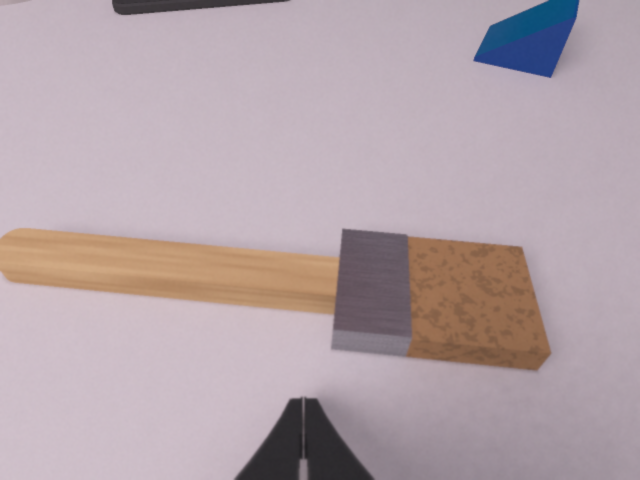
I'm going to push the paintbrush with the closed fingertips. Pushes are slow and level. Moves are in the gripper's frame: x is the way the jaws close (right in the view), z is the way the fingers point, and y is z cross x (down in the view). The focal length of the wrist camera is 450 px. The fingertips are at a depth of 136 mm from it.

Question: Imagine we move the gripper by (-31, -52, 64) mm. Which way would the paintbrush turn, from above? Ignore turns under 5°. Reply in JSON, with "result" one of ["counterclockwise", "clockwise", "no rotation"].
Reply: {"result": "clockwise"}

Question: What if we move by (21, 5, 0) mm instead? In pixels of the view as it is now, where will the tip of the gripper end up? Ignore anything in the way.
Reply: (373, 421)
